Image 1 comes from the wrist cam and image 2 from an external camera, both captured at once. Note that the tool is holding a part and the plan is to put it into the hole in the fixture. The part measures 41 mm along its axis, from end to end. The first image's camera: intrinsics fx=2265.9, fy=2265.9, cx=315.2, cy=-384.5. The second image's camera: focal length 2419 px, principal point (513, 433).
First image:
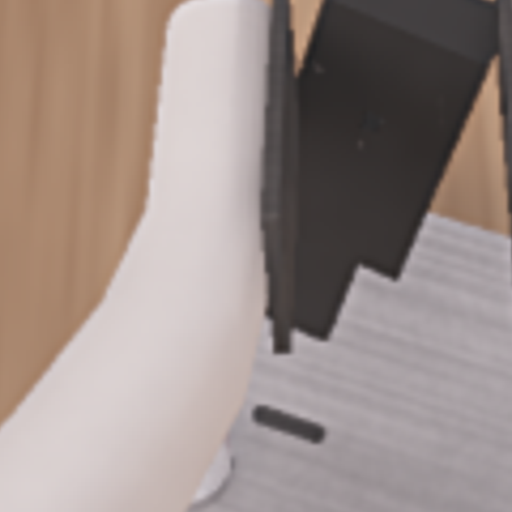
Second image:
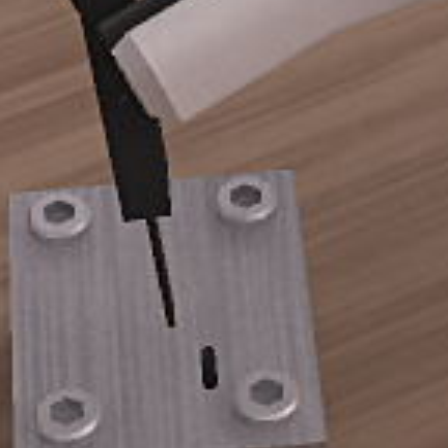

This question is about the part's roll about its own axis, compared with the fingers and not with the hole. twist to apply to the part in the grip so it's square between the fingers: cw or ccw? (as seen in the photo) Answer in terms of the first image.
ccw
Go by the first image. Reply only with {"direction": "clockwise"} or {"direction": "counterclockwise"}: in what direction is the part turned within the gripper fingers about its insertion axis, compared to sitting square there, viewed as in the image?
{"direction": "clockwise"}
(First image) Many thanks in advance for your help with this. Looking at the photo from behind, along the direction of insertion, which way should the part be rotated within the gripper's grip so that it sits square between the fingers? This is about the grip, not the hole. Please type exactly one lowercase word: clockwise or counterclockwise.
counterclockwise
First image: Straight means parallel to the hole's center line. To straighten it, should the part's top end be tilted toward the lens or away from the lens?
Away from the lens, 4 degrees.
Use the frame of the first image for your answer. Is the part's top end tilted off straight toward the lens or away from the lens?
Toward the lens, 4 degrees.
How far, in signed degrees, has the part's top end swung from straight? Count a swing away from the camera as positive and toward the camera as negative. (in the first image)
-4°
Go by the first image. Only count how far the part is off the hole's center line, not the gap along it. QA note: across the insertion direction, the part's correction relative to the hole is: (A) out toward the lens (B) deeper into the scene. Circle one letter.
A
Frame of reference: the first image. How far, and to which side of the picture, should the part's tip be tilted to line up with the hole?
14° to the right
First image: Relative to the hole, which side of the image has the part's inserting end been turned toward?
Left
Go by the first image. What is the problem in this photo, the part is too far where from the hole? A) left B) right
B
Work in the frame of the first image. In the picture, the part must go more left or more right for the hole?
More left
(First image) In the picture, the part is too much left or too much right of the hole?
Too much right
